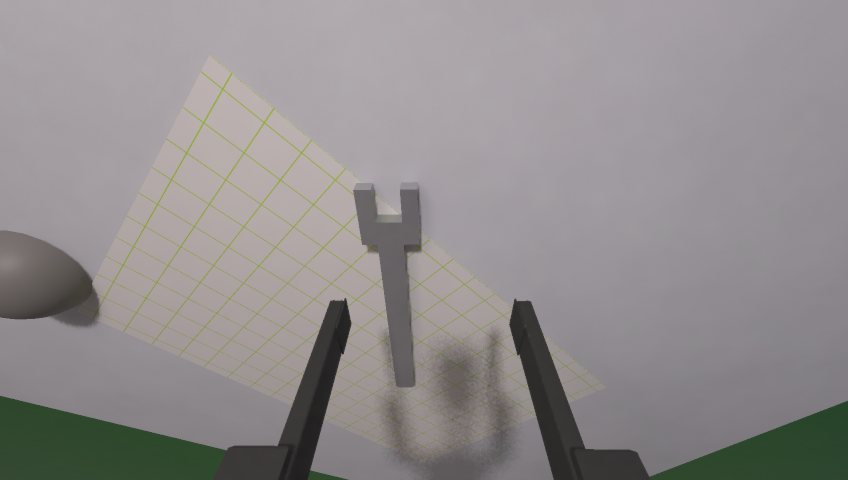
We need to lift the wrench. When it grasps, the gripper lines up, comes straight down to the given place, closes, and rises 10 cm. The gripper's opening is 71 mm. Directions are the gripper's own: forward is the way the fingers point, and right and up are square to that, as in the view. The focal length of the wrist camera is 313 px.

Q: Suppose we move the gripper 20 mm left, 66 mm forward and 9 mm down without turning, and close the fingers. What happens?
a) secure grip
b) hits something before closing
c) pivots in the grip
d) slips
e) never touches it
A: a

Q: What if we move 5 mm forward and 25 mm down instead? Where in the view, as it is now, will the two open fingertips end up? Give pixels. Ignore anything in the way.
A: [358, 339] and [502, 339]

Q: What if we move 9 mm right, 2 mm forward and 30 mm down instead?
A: [377, 350] and [521, 350]
